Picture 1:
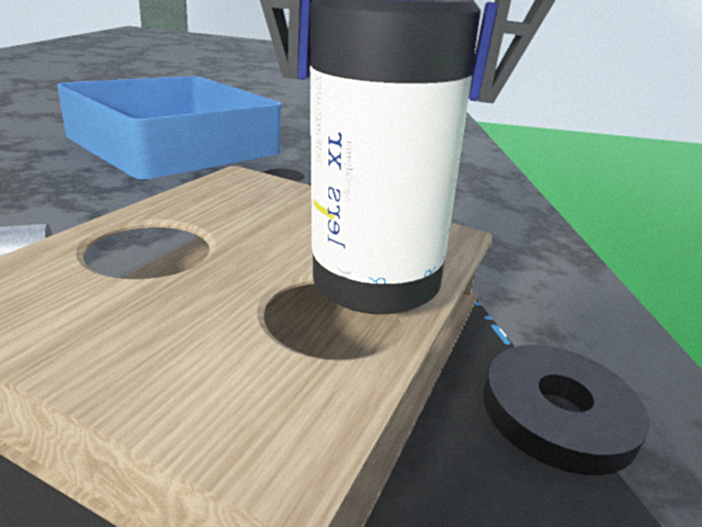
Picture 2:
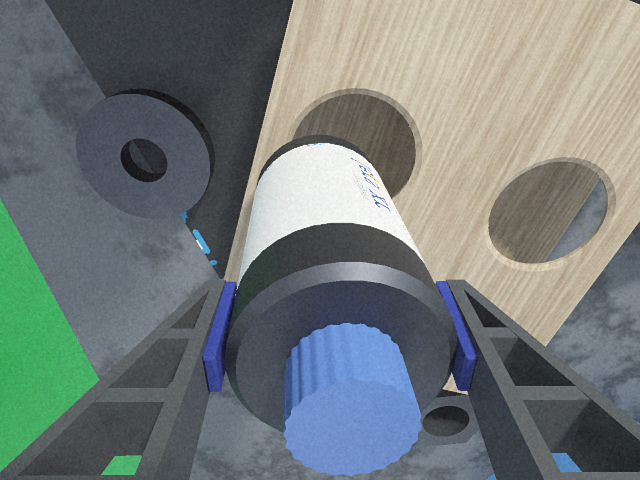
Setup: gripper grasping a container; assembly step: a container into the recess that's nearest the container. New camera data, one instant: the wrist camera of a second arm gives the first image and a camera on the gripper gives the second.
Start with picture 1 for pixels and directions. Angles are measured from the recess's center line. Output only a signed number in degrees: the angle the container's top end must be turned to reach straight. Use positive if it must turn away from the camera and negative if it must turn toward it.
2
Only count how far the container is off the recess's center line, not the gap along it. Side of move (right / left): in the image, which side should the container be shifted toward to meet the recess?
Left
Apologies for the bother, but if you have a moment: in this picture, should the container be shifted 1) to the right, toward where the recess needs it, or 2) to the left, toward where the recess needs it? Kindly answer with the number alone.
2
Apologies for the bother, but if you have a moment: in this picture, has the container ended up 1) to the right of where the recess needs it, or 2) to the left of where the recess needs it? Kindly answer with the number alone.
1
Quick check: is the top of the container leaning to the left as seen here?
Yes.
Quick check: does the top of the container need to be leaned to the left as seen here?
No.
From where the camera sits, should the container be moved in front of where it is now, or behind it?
in front
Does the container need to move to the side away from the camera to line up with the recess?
No
